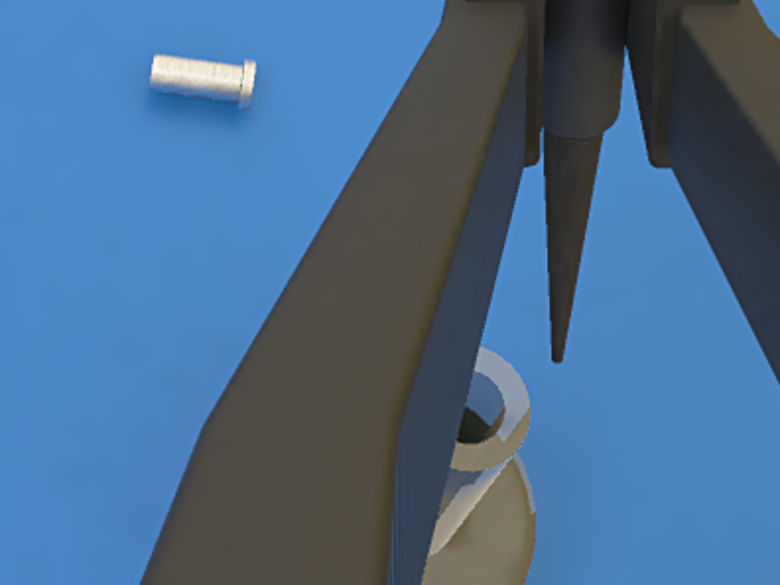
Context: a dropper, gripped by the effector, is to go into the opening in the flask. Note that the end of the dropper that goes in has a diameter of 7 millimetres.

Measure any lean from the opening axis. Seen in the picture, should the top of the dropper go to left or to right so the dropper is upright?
right

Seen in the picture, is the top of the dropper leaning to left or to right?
left

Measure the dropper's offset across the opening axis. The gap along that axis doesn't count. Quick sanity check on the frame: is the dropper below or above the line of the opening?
Above

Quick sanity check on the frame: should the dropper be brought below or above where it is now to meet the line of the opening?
Below

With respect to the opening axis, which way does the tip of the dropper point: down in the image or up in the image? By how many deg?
down, 16°

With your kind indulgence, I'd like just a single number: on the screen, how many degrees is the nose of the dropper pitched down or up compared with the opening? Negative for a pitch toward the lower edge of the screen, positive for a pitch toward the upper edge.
-16°

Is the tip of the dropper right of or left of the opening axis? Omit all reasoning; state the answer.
right

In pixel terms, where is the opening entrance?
(467, 406)

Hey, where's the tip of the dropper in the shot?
(557, 359)

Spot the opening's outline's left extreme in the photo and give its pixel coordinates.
(430, 403)

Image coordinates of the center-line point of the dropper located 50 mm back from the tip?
(577, 58)

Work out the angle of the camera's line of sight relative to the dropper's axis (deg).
37°

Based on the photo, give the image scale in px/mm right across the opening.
7.8

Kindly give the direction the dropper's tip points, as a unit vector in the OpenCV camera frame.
[-0.02, 0.78, 0.63]

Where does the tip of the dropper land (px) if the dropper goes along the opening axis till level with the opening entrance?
(533, 392)
